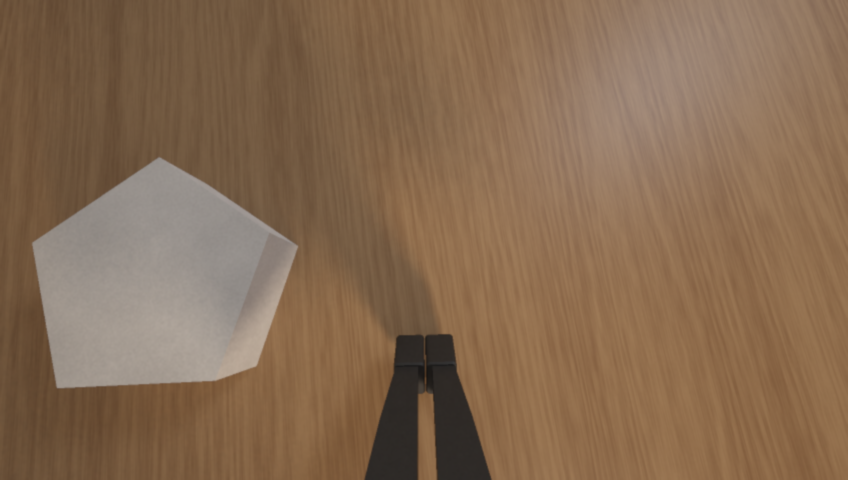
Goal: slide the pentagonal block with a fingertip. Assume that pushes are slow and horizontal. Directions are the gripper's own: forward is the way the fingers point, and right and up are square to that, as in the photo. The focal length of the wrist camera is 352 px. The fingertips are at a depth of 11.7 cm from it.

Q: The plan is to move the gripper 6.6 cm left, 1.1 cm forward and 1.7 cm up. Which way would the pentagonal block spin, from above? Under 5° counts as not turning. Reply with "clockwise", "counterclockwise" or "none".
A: none

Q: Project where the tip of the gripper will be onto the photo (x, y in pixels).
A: (231, 292)

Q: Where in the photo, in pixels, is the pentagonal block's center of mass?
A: (176, 279)

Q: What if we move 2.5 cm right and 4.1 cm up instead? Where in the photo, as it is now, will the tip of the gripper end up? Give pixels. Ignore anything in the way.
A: (507, 229)

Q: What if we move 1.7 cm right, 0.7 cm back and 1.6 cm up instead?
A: (480, 319)

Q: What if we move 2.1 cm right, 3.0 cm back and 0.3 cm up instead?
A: (508, 415)

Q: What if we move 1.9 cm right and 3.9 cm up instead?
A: (488, 238)
